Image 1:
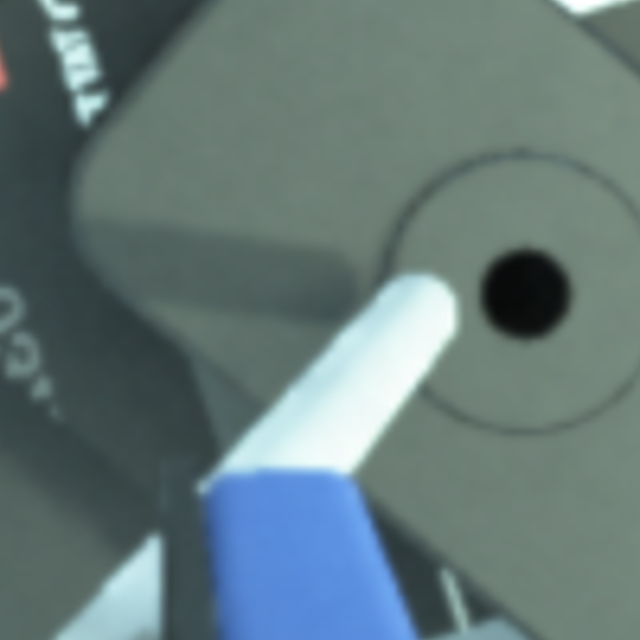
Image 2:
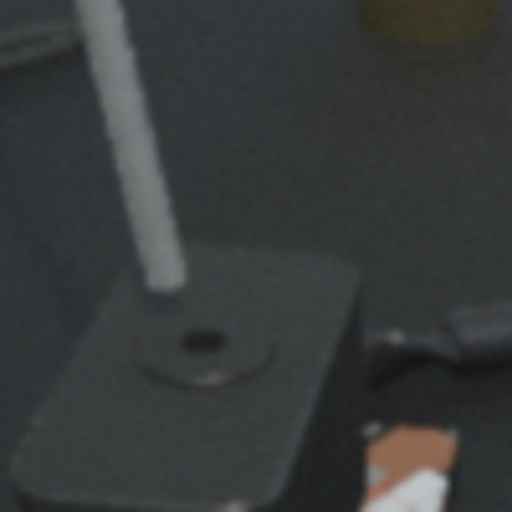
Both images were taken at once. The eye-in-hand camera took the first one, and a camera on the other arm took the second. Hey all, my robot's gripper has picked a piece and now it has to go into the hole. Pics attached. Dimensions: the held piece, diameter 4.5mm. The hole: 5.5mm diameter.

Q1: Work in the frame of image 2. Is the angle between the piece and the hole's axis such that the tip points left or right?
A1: Right
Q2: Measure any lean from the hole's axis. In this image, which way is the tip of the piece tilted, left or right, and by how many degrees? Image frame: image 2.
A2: Right, 7 degrees
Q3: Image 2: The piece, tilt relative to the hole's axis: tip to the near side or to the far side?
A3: Near side
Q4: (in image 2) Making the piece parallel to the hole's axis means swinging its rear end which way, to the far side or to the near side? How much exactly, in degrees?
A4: Near side, 9°
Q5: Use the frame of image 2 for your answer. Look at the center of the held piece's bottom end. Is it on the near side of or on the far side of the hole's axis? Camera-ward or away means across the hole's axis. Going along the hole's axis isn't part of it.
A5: Far side
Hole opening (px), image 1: (525, 294)
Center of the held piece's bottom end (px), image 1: (416, 313)
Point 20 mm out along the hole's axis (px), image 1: (570, 316)
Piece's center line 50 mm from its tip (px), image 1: (308, 443)
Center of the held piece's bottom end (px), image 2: (168, 282)
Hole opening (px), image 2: (203, 341)
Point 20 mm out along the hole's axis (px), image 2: (187, 185)
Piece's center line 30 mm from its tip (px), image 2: (103, 26)
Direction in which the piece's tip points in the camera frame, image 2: [0.13, 0.82, 0.56]
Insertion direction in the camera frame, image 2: [-0.02, 0.75, 0.66]
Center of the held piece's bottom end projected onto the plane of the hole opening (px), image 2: (172, 317)
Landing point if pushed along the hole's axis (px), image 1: (408, 307)
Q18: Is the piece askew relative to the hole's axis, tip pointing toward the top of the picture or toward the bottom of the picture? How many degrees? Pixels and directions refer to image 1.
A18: Up, 3°
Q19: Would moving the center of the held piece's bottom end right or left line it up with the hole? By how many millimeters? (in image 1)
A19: Right, 6.8 mm
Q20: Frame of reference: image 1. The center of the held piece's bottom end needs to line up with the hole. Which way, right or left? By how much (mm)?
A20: Right, 6.8 mm
